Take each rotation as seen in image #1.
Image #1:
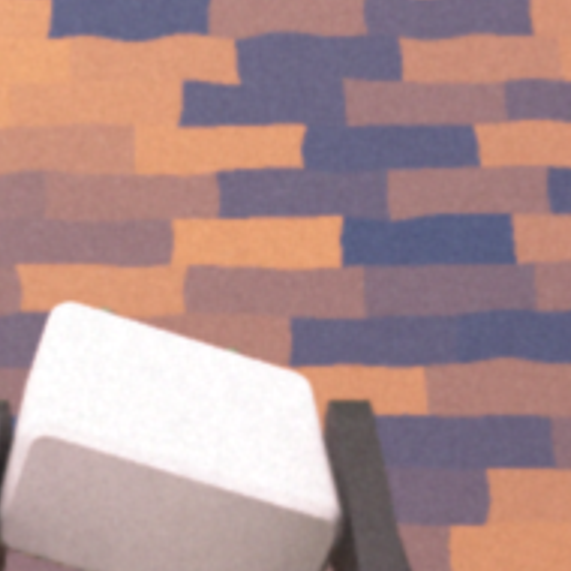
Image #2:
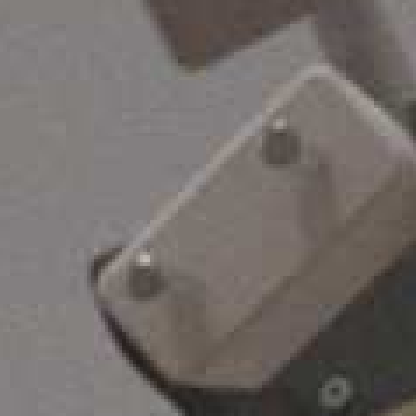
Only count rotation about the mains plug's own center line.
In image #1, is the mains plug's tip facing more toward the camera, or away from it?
away
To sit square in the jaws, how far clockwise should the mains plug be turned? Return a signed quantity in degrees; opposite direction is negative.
-19
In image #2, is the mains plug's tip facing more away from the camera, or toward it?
toward
